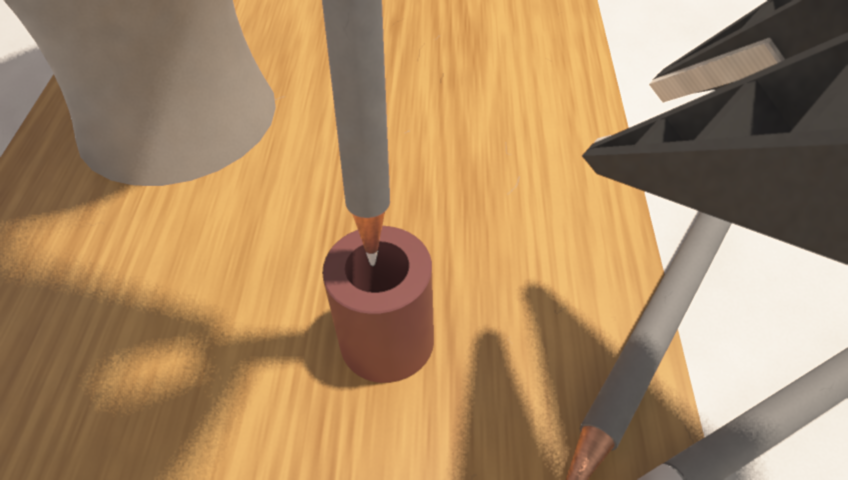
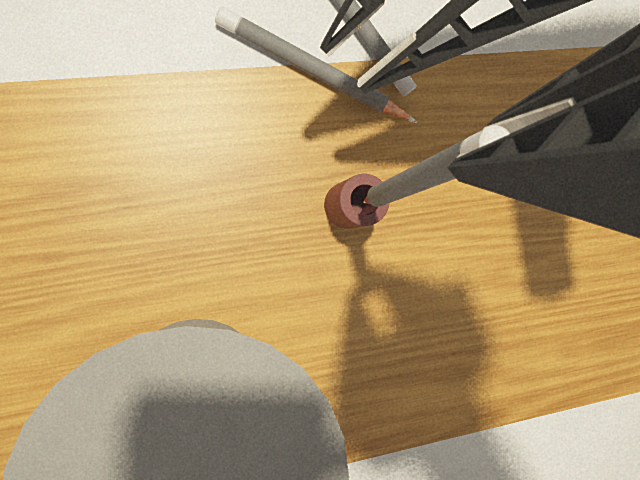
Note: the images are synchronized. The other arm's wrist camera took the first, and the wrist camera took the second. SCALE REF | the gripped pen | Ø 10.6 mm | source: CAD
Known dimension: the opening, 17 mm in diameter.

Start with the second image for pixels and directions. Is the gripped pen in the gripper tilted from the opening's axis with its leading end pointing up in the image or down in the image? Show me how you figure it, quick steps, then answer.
Leading end at [364, 202]
50 mm back along its center line: [395, 188]
If it were straight, that would be at [398, 192]
The difference has a component of 4.4 px up in the image
At about 2.24 px/mm, that's 4.4 / 2.24 = 2.0 mm
Its tail end leans asin(2.0 / 50) = 2° that way, so its leading end points down in the image
So: Down
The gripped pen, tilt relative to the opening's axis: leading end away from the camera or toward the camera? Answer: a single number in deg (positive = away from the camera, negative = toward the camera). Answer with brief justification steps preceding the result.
If it were straight, the gripped pen would be seen about 18° from end-on
It's seen about 17° from end-on
Its tail end leans 18 - 17 = 1° toward the camera, so its leading end points away from the camera
So: +1
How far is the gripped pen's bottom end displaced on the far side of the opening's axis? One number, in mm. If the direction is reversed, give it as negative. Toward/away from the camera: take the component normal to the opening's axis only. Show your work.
The second image: leading end at [364, 202], opening at [365, 199]
The first image: leading end at [372, 263], opening at [377, 266]
Let g be the gap along the axis, d the offset away from the second image's camera, and s the offset downward in the second image
s ≈ 1.1 mm
In the second image it looks -0.7 mm out along the axis: 0.32 g + 0.95 d - 0.01 s = -0.7
In the first image it looks 0.8 mm out along the axis: 0.61 g - 0.79 d + 0.02 s = 0.8
Solving: g = 0.2 mm, d = -0.8 mm
So: -0.8
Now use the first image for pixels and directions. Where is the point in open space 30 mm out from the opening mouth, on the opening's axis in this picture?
[366, 186]
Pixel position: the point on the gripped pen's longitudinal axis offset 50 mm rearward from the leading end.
[360, 110]
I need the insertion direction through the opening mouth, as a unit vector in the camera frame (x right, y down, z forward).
[0.03, 0.63, 0.77]
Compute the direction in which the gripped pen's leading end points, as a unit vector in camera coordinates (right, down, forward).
[-0.01, 0.65, 0.76]
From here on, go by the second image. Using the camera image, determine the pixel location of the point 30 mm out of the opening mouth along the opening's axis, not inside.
[384, 193]
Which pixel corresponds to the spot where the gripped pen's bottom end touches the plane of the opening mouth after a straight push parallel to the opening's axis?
[364, 202]
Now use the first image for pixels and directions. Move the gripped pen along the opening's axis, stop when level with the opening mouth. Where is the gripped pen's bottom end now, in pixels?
[372, 264]
